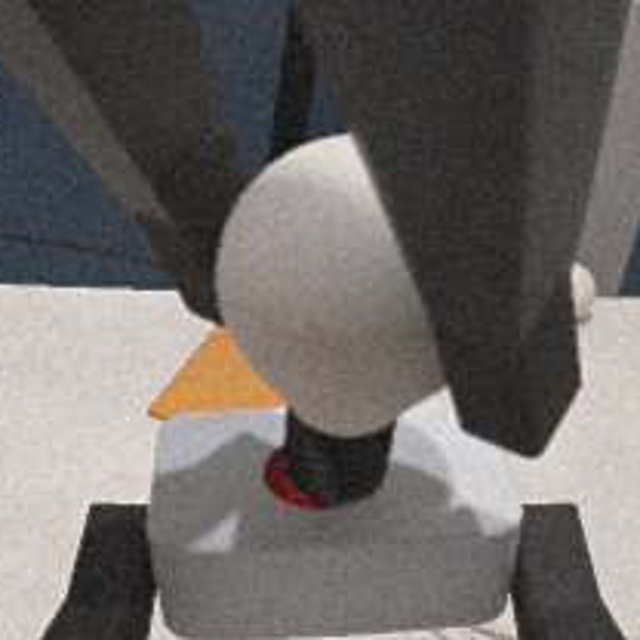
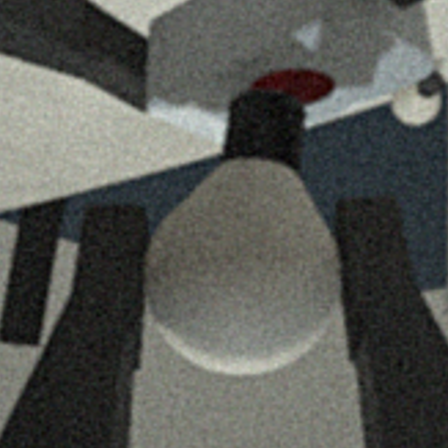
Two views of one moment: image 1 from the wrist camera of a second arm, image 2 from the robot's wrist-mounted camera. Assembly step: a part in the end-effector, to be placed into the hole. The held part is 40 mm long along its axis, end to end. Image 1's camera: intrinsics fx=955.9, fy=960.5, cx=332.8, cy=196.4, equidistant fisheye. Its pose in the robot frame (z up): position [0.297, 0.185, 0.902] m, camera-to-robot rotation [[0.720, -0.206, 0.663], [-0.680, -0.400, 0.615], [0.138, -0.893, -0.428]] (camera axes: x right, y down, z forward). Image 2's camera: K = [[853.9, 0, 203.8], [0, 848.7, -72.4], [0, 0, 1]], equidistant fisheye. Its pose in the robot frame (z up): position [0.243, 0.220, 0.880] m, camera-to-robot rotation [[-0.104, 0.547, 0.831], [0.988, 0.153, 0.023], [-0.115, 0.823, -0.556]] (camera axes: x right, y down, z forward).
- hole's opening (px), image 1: (320, 471)
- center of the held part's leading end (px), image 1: (334, 466)
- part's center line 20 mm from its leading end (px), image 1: (350, 334)
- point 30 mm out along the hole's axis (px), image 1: (316, 244)
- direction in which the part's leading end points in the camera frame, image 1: [-0.08, 0.83, 0.56]
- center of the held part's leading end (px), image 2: (268, 108)
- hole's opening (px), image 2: (292, 88)
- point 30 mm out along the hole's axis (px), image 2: (304, 277)
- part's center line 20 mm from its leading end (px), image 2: (250, 230)
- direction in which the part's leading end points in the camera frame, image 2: [0.16, -0.72, 0.67]
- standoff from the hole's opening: 4.3 mm
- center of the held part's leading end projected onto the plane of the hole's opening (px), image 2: (266, 83)
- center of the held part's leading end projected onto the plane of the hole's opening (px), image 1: (334, 494)
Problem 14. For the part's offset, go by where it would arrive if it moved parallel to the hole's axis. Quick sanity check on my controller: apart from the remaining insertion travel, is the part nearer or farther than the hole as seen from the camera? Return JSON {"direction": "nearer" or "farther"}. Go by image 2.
{"direction": "nearer"}
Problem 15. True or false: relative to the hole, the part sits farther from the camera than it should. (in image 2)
False
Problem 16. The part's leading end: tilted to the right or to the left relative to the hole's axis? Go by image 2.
right
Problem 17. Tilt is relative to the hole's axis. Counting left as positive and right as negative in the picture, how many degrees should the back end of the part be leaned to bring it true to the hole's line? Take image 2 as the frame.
-9°
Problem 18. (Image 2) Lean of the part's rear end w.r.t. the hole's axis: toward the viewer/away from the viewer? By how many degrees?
toward, 5°
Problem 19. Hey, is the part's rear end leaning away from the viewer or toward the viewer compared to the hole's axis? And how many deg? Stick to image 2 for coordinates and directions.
toward, 5°
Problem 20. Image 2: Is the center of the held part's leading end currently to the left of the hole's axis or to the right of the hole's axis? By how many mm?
left, 3.8 mm
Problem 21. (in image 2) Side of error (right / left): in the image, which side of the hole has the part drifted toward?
Left
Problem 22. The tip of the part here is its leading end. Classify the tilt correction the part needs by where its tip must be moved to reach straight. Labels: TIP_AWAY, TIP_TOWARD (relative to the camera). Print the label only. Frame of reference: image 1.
TIP_TOWARD
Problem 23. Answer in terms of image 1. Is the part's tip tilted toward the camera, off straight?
No.
